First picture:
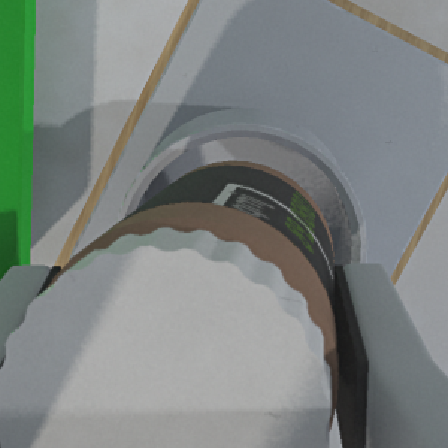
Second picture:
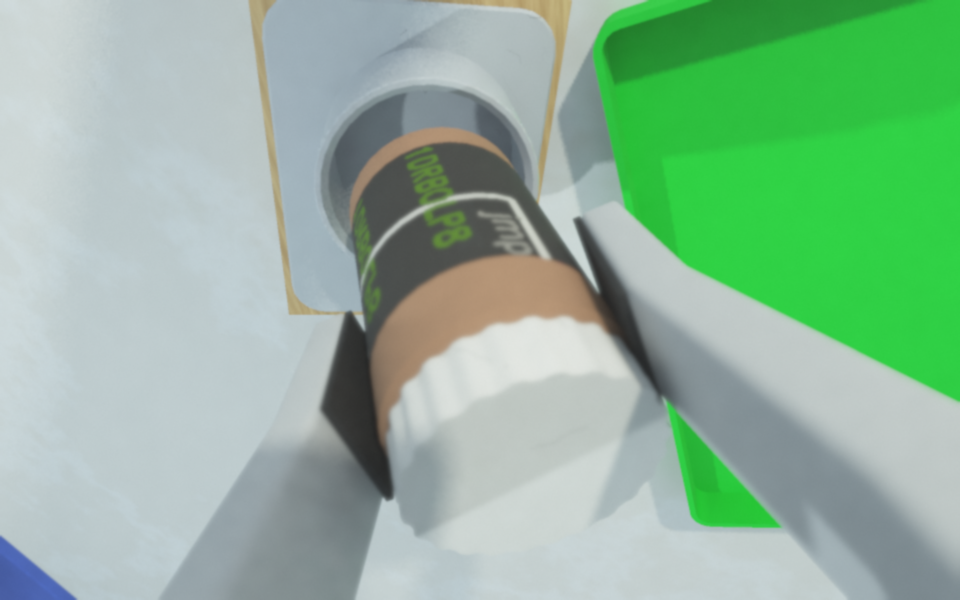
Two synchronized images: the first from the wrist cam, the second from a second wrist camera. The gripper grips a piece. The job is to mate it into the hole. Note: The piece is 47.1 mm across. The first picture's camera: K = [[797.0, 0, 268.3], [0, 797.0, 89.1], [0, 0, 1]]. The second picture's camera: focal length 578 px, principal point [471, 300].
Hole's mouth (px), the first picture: [241, 249]
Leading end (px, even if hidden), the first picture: [236, 256]
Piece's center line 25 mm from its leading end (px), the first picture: [222, 284]
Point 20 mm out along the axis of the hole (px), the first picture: [240, 275]
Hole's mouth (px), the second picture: [428, 193]
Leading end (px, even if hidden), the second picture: [435, 207]
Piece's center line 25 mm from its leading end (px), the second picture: [454, 256]
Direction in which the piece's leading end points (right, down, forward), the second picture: [-0.23, -0.60, 0.77]
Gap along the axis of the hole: 9 mm
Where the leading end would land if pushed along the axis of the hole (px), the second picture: [434, 194]
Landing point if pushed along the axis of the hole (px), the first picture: [236, 246]
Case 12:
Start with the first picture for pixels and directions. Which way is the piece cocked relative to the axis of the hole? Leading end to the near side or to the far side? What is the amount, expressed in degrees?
Far side, 4 degrees
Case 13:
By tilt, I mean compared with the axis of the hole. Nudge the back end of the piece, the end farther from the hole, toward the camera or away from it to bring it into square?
Away from it
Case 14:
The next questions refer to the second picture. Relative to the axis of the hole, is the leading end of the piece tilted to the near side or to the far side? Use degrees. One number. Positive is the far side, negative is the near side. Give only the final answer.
-2
